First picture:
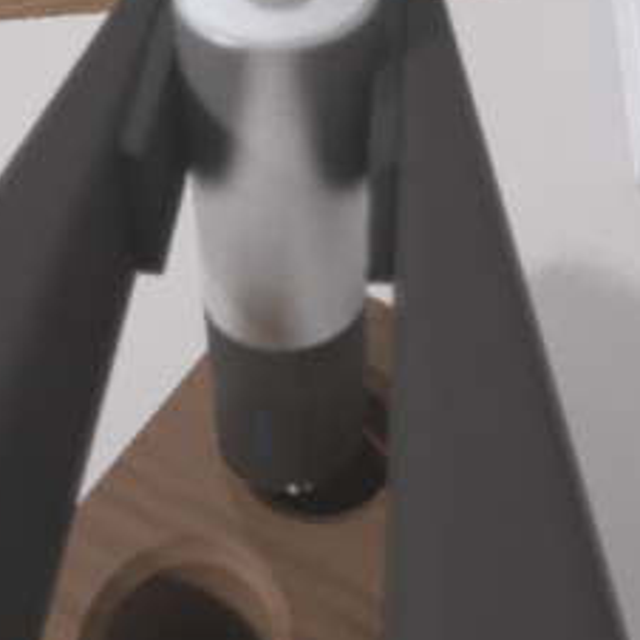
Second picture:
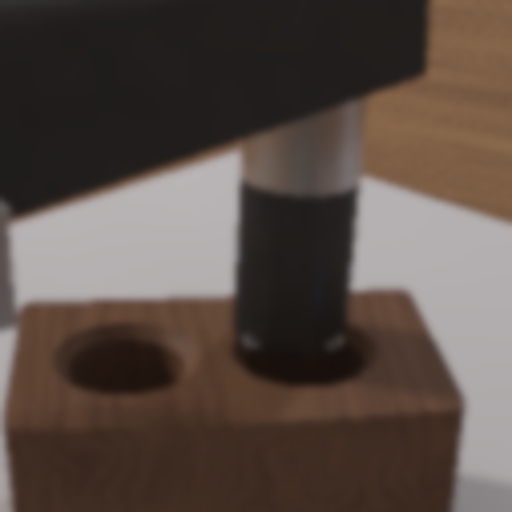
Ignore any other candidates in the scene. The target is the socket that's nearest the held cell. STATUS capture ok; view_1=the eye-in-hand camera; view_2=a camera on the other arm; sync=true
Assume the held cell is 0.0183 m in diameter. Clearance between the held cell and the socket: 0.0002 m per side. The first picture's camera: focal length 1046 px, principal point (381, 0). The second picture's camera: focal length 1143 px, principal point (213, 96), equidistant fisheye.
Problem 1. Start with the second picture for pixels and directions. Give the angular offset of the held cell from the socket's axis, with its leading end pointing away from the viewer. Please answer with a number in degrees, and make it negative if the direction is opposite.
-2
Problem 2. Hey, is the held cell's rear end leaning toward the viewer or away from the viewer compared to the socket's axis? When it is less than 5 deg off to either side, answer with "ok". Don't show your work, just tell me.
ok
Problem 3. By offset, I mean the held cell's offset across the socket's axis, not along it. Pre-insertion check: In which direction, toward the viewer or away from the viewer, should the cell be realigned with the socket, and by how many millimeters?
Toward the viewer, 3.5 mm
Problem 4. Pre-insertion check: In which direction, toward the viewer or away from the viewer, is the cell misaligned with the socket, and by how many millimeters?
Away from the viewer, 3.5 mm
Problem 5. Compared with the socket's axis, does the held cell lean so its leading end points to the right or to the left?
left
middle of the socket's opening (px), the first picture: (324, 434)
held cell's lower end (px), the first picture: (290, 425)
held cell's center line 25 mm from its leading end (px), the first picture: (285, 288)
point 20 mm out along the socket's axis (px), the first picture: (323, 336)
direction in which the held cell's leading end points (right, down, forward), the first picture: [-0.03, 0.83, 0.55]
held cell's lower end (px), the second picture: (289, 330)
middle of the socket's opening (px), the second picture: (304, 350)
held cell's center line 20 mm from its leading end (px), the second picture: (297, 213)
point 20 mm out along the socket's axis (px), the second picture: (308, 233)
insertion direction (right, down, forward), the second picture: [0.00, 0.96, 0.29]
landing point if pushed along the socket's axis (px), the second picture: (289, 339)
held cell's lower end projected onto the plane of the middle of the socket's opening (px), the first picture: (290, 432)
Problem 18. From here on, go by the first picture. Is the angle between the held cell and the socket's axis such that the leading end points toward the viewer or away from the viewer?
toward
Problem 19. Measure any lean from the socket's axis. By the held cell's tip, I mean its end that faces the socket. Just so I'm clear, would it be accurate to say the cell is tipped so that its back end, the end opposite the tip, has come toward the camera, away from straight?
No
